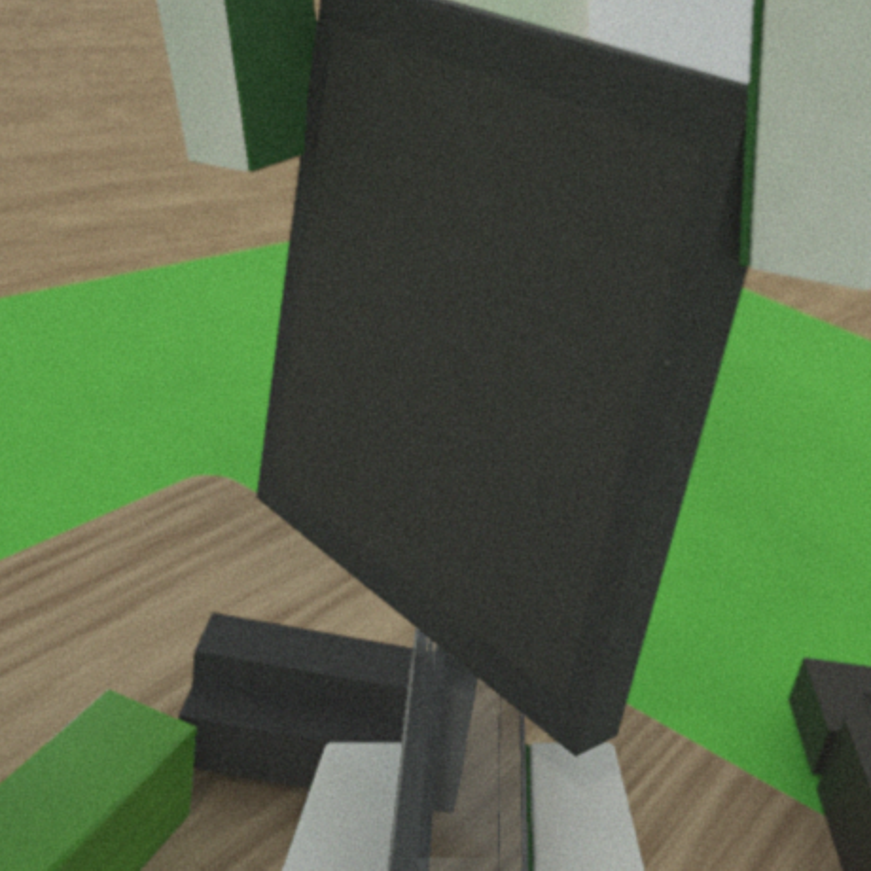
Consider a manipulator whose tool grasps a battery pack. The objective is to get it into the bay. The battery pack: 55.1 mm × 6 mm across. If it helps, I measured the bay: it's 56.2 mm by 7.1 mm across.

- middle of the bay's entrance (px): (467, 659)
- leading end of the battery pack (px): (415, 608)
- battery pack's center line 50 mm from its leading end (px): (501, 159)
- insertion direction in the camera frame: [0.00, 0.90, 0.43]
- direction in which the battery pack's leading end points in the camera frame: [-0.19, 0.91, 0.37]
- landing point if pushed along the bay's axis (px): (416, 640)
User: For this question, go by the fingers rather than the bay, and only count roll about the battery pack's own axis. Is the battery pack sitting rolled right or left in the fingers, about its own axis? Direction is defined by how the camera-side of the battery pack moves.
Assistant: left
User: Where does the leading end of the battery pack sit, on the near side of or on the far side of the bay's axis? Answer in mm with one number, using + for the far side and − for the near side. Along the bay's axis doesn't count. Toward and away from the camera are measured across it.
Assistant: +3.8
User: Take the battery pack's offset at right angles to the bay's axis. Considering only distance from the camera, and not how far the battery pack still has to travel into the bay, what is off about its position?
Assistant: It is too far from the camera
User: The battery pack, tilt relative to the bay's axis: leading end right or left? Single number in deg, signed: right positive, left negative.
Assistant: -11.3
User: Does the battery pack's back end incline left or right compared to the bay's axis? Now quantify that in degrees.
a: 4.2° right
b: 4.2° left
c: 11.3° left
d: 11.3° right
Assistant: d
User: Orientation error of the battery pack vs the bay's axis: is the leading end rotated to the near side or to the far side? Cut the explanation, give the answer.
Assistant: near side
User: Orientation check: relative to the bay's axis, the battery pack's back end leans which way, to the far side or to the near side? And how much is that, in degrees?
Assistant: far side, 2.6°
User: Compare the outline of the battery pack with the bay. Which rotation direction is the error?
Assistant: Counterclockwise
